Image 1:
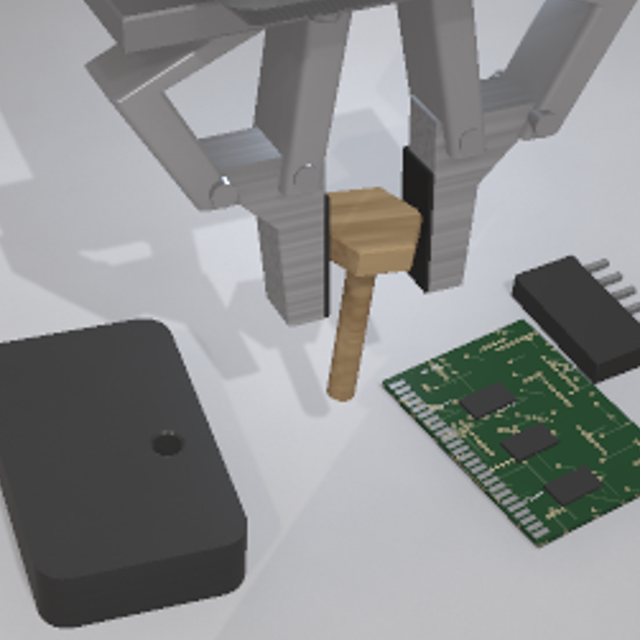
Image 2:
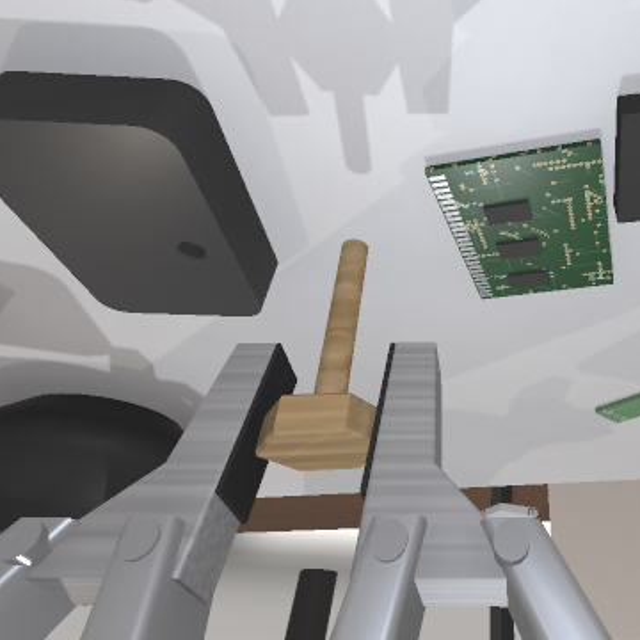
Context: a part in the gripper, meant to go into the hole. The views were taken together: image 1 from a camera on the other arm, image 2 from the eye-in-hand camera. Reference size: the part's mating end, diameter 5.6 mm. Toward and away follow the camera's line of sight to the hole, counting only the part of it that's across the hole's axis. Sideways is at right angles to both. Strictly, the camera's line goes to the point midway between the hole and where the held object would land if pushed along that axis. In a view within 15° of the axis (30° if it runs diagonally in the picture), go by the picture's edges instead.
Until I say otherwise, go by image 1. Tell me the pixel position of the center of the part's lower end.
(340, 391)
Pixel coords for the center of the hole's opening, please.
(167, 443)
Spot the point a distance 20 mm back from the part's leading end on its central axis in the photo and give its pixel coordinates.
(354, 313)
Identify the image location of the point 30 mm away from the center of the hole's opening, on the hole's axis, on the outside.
(166, 325)
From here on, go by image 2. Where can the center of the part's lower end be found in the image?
(355, 247)
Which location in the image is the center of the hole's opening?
(191, 251)
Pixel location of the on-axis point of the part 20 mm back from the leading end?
(341, 329)
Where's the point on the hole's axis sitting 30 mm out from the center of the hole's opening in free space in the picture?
(121, 383)
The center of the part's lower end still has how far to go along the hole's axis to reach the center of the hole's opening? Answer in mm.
0.3 mm
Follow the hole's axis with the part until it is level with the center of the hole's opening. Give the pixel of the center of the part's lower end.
(355, 246)
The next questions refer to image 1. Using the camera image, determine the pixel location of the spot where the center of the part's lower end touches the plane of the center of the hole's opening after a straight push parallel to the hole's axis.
(340, 393)
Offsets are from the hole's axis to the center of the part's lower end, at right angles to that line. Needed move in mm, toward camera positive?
16.2 mm
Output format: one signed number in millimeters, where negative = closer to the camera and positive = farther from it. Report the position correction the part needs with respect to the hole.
-16.2
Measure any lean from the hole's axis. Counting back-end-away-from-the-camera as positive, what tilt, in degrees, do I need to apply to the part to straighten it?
-2.3 degrees
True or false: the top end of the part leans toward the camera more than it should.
False
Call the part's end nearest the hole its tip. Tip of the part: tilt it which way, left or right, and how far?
3.2° to the right
